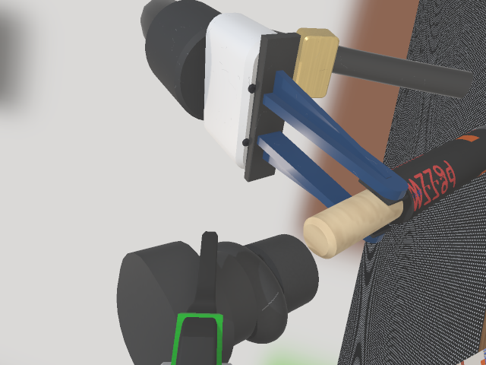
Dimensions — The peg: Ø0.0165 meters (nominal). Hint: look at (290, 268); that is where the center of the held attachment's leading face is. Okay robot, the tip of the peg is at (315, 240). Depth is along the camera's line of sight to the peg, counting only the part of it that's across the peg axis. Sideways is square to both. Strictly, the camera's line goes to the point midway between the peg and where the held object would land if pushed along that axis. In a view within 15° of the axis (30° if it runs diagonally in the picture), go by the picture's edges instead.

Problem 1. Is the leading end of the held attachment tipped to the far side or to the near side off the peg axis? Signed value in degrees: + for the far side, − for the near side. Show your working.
If it were straight, the held attachment would be seen about 59° from end-on
It's seen about 46° from end-on
Its rear end leans 59 - 46 = 13° to the near side, so its leading end points to the far side
=> 13
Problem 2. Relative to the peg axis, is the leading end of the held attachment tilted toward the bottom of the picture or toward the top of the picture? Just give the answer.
Down
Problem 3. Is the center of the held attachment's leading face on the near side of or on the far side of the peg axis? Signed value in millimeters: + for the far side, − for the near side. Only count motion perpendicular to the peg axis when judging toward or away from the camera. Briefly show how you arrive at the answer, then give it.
Leading end at (290, 268), peg at (315, 240)
Gap along the axis ≈ 11.9 mm
Pushed straight on, it lands at (313, 255)
Its miss has a component of 9.2 px to the far side
Scale that way ≈ 1.58 px/mm
Offset = 9.2 / 1.58 = 5.8 mm
=> 5.8
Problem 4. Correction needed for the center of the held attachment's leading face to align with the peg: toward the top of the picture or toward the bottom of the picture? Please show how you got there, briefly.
Leading end at (290, 268), peg at (315, 240)
Gap along the axis ≈ 11.9 mm
Pushed straight on, it lands at (313, 255)
Its miss has a component of 12.5 px toward the bottom of the picture
Scale that way ≈ 2.78 px/mm
Offset = 12.5 / 2.78 = 4.5 mm
=> Up
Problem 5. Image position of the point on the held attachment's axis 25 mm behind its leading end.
(237, 290)
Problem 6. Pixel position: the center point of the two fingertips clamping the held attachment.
(208, 274)
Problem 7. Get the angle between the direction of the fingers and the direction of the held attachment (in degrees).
56
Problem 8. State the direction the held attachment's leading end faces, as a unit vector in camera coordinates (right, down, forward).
[0.76, -0.11, 0.64]
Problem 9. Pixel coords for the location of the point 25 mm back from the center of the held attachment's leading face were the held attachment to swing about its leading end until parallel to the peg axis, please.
(233, 301)
